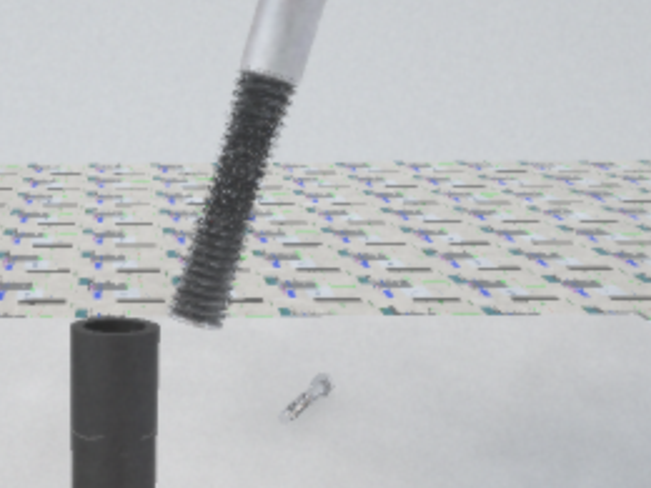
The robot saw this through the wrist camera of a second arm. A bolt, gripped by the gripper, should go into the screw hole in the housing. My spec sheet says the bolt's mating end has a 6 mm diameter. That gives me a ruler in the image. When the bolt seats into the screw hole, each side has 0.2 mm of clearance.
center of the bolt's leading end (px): (193, 321)
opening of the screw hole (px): (114, 325)
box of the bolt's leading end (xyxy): [166, 312, 221, 331]
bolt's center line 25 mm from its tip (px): (274, 57)
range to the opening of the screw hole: 9.6 cm
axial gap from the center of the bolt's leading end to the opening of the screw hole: 1 mm
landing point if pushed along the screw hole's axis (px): (193, 330)
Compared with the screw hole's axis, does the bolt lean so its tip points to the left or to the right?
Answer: left
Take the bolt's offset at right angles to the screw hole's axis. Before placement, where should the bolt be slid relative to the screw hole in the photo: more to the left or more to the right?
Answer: It should be slid more to the left.
